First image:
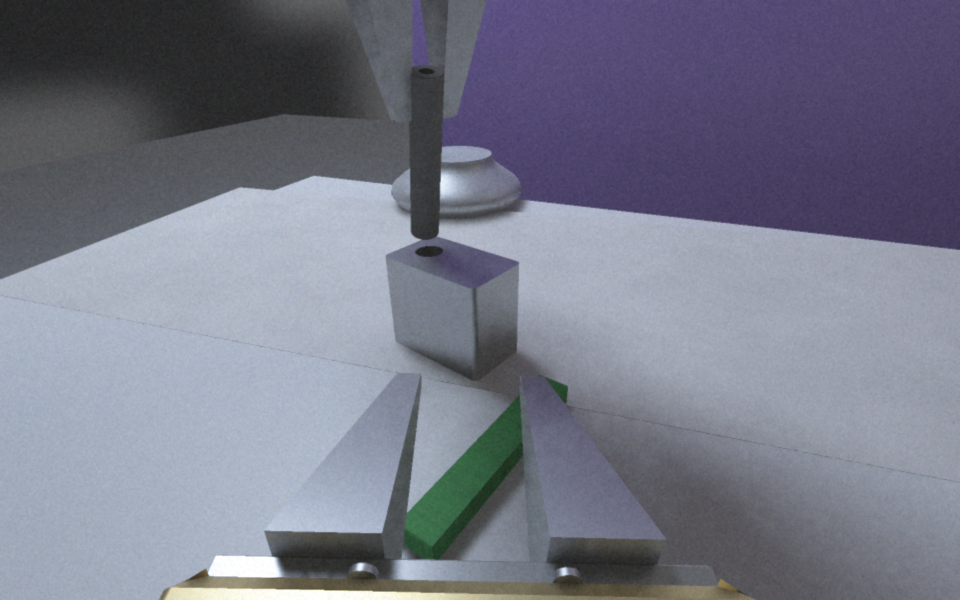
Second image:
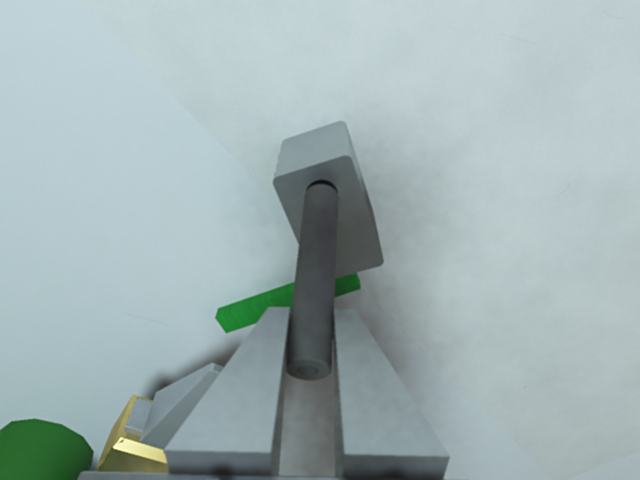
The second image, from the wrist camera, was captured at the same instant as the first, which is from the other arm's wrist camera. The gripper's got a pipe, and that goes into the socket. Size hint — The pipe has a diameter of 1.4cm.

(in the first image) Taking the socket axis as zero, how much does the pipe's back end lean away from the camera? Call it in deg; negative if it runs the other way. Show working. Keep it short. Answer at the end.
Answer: If it were straight, the pipe would be seen about 69° from end-on
It's seen about 54° from end-on
Its back end leans 69 - 54 = 15° towards the camera, so its tip points away from the camera
Answer: -15

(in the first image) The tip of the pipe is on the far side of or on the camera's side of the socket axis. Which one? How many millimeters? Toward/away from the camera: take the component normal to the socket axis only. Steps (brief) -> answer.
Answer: The first image: tip at (424, 231), socket at (429, 251)
The second image: tip at (321, 197), socket at (321, 194)
Let g be the gap along the axis, d the offset away from the first image's camera, and s the offset to the right in the first image
s ≈ -1.5 mm
In the first image it looks 9.9 mm out along the axis: 0.92 g + 0.39 d = 9.9
In the second image it looks 1.1 mm out along the axis: 0.43 g - 0.82 d + 0.38 s = 1.1
Solving: g = 9.5 mm, d = 3.0 mm
Answer: 3.0 mm to the far side

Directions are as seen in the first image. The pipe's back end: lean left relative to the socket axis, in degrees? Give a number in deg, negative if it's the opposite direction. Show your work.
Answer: Tip at (424, 231)
50 mm back along its center line: (425, 136)
If it were straight, that would be at (417, 126)
The difference has a component of 7.9 px right
At about 2.29 px/mm, that's 7.9 / 2.29 = 3.4 mm
Its back end leans asin(3.4 / 50) = 4° that way, so its tip points left
Answer: -4
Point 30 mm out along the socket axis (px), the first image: (425, 192)
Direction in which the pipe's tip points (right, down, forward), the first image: [-0.09, 0.72, 0.69]
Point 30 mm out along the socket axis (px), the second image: (321, 228)
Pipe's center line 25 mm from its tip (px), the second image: (318, 241)
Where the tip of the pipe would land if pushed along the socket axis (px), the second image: (321, 187)
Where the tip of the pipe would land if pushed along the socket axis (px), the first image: (426, 249)
